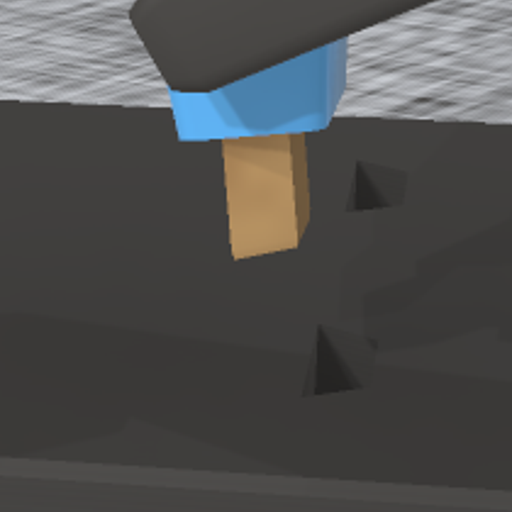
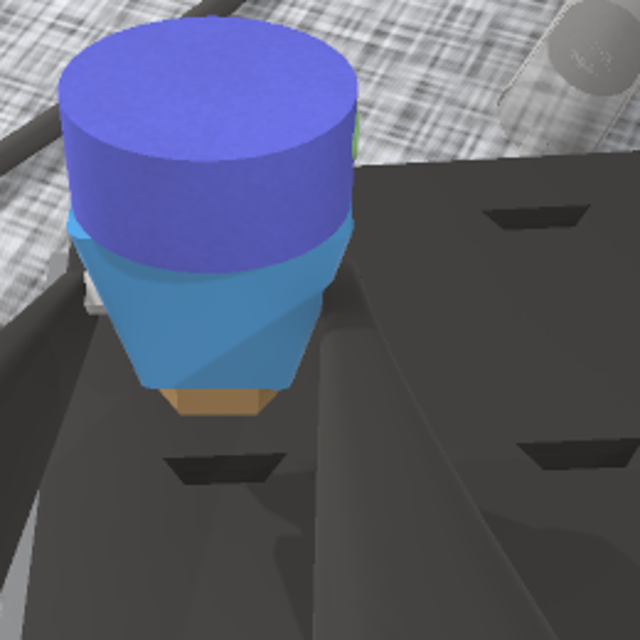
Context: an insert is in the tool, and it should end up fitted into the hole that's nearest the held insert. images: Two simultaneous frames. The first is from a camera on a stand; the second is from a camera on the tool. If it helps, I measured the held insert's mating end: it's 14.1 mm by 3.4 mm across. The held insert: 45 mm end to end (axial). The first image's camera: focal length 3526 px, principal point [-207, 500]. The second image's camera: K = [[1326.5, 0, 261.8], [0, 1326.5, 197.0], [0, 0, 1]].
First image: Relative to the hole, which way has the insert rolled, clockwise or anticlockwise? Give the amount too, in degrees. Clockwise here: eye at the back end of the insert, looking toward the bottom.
clockwise, 1°
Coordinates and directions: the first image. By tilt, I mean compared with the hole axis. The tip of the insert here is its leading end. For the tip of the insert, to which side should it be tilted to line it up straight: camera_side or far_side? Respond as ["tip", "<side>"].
["tip", "far_side"]
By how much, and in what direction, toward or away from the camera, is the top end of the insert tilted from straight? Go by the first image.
5° away from the camera
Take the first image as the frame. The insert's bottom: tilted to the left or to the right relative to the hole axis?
right
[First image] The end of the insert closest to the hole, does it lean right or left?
It leans right.
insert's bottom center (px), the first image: [274, 235]
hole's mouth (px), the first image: [342, 361]
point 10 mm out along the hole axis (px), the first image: [351, 194]
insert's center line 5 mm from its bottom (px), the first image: [267, 149]
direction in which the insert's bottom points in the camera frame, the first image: [0.11, 0.96, 0.24]
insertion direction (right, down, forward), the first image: [0.00, 0.94, 0.34]
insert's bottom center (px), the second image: [218, 403]
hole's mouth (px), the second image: [224, 469]
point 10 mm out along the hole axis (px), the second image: [216, 422]
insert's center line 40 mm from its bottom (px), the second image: [209, 123]
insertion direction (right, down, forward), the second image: [0.08, 0.67, 0.74]
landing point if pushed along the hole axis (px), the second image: [224, 438]
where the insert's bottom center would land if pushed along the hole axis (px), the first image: [268, 357]
